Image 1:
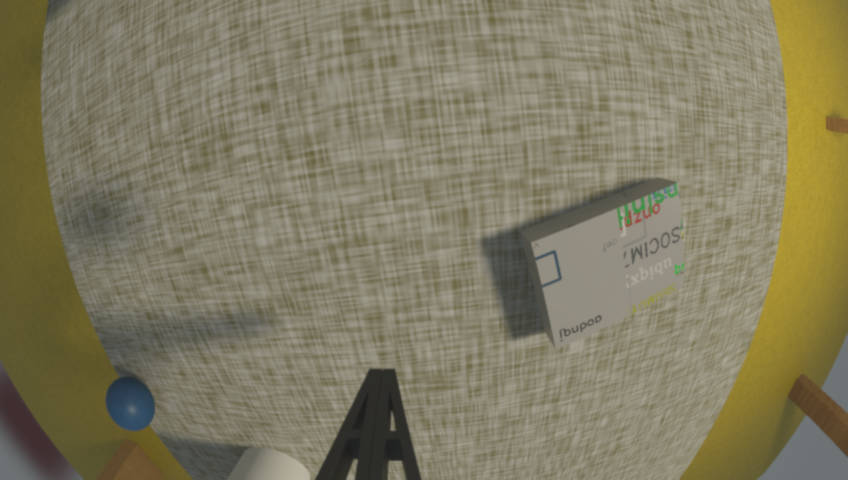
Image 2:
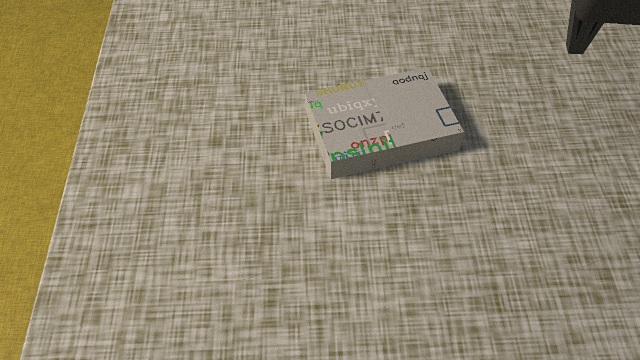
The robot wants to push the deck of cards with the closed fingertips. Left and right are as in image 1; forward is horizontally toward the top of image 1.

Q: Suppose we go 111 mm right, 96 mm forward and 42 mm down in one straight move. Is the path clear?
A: Yes.
